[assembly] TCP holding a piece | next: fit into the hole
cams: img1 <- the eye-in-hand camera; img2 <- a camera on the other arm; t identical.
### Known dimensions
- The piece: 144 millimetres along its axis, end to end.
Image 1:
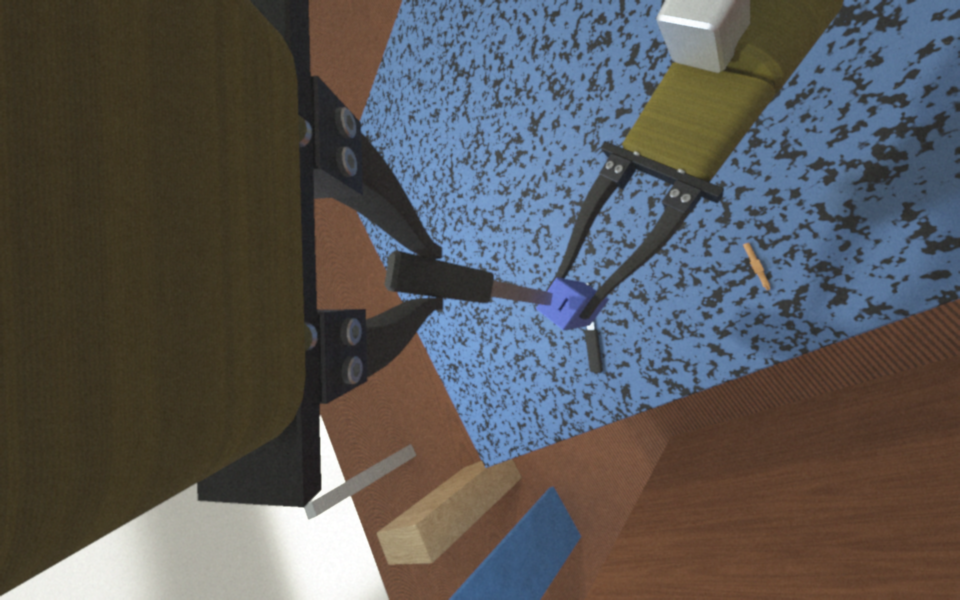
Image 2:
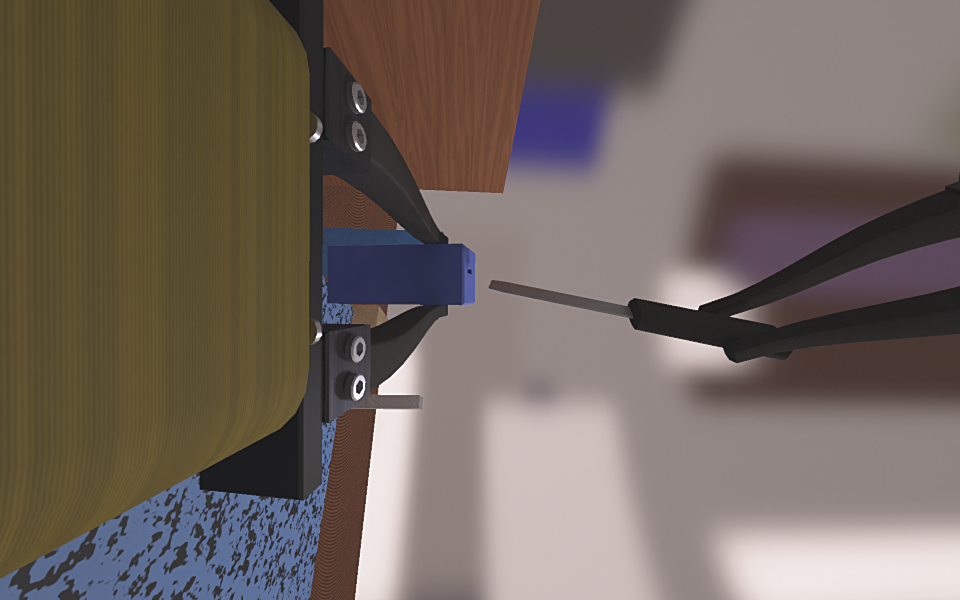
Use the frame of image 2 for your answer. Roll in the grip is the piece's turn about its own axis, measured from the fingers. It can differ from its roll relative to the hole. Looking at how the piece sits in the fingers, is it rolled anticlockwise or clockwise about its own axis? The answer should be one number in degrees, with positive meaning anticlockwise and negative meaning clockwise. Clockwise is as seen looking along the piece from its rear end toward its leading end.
-8.3

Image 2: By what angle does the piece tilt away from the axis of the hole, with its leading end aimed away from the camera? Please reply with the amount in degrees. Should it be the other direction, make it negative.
-1.0

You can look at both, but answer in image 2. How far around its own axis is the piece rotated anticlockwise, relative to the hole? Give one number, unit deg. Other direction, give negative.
+26.7
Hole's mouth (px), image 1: [563, 304]
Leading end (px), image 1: [551, 299]
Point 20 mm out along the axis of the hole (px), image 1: [554, 304]
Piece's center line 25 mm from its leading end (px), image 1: [533, 296]
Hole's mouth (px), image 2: [469, 270]
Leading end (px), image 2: [490, 283]
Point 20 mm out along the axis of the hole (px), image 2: [506, 270]
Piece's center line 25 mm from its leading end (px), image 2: [536, 293]
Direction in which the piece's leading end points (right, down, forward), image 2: [-0.97, -0.20, 0.12]
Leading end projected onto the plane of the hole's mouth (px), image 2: [469, 283]
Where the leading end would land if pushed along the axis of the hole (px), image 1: [556, 299]

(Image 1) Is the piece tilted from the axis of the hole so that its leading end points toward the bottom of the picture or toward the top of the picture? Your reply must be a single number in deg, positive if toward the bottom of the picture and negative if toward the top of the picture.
+4.9
